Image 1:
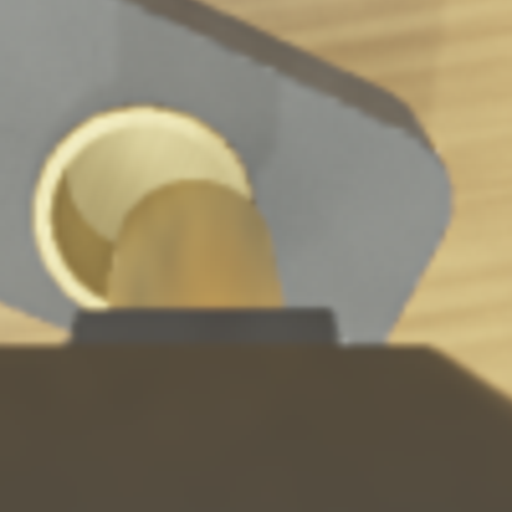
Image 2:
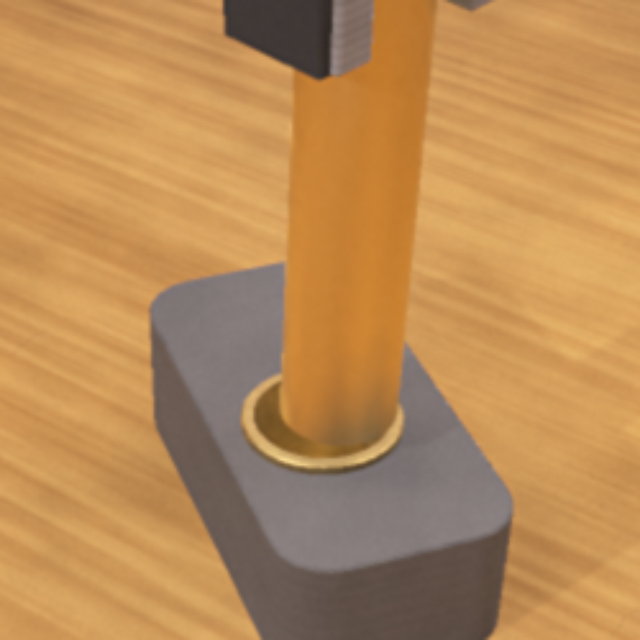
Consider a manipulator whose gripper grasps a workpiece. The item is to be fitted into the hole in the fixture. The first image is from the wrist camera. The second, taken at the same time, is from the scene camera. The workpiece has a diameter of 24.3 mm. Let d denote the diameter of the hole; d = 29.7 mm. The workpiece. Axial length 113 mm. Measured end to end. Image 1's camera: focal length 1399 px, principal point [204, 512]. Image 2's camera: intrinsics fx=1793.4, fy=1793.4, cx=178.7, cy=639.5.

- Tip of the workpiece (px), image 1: [194, 257]
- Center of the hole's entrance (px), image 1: [144, 221]
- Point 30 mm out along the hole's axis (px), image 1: [136, 286]
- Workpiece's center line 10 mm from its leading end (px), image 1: [194, 279]
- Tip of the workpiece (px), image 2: [338, 408]
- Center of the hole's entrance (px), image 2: [322, 414]
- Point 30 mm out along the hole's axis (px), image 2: [327, 295]
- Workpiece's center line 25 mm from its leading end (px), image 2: [345, 307]
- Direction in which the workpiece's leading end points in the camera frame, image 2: [0.01, 0.70, 0.71]
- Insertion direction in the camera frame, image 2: [0.03, 0.71, 0.71]
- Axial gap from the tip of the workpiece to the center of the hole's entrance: 7.7 mm
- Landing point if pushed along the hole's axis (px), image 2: [337, 437]
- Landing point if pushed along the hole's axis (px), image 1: [194, 241]

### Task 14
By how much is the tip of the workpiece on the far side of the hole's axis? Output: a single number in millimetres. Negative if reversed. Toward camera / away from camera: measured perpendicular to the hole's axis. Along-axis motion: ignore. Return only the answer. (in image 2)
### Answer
-7.7

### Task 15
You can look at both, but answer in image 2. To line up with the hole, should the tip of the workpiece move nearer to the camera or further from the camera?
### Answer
Further

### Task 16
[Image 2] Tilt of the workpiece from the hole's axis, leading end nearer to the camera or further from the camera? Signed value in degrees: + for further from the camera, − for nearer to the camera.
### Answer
0

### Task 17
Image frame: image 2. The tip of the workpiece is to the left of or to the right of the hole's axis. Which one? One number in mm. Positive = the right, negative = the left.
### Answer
+3.4

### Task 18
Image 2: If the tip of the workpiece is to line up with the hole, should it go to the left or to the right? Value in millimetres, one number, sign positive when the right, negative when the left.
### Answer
-3.4
